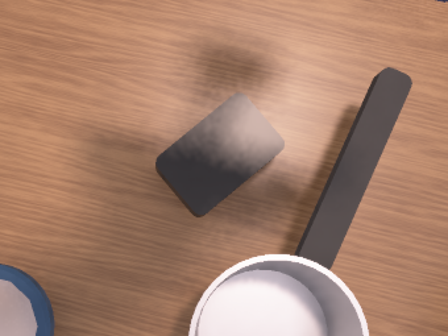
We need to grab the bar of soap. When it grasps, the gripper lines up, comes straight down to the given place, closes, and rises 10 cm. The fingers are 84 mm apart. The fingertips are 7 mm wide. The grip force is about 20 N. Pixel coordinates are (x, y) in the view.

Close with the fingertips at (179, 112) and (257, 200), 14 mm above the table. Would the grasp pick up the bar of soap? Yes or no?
Yes
